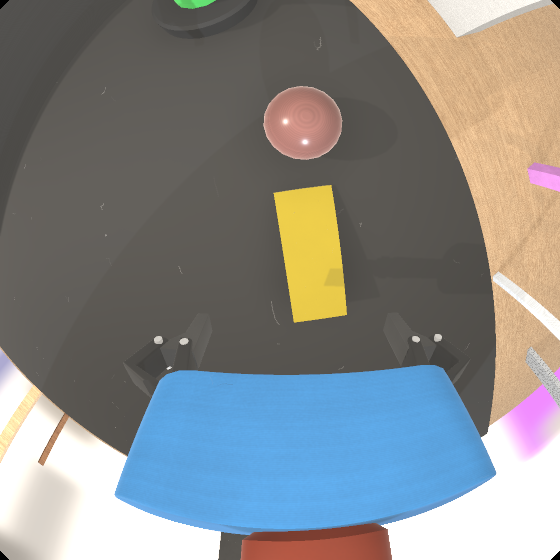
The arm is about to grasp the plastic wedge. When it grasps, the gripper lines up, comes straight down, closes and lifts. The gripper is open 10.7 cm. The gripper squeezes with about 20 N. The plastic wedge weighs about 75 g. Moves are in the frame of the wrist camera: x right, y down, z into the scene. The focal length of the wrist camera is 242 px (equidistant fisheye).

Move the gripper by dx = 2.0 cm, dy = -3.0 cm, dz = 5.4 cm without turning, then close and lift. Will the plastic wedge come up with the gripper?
No.

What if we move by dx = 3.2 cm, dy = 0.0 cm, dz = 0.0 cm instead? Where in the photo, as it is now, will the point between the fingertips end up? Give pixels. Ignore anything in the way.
[353, 323]

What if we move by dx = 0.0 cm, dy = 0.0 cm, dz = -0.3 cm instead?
[300, 325]

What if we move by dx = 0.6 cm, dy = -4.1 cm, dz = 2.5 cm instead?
[305, 258]

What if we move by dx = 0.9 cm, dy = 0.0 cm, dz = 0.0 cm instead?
[315, 324]
